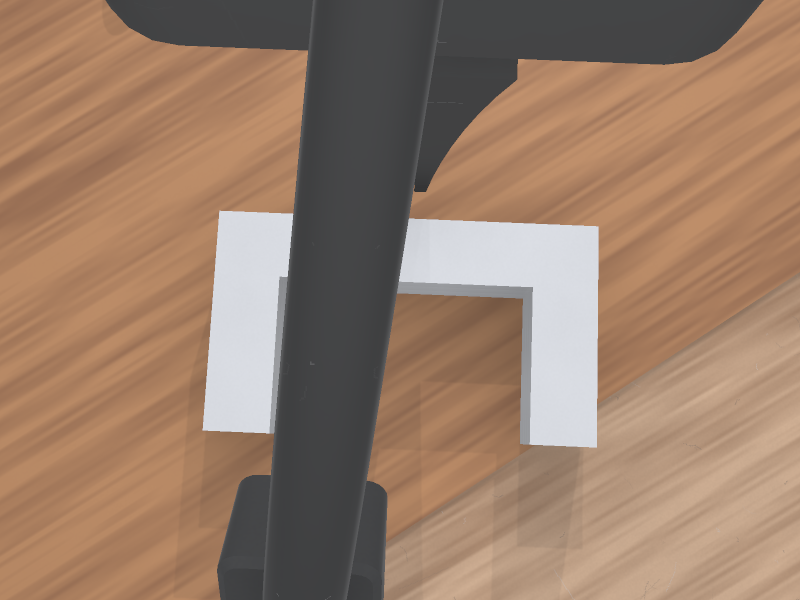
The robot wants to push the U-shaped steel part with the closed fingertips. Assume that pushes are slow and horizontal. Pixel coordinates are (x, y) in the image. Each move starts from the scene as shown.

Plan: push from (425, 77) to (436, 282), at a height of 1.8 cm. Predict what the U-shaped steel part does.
It slides, and turns clockwise by about 10° (seen from above).

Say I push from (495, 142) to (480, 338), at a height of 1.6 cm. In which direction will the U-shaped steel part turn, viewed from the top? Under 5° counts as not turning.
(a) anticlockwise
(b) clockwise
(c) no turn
b

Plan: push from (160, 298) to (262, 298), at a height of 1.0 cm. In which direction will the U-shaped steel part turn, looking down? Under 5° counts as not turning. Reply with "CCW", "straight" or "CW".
straight

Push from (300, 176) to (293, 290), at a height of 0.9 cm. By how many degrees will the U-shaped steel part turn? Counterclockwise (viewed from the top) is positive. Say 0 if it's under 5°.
18

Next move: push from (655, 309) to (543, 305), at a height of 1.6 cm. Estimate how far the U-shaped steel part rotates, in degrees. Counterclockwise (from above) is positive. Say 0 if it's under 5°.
0

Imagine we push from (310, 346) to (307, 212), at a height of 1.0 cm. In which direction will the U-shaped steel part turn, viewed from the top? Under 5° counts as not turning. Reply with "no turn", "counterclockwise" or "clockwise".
clockwise
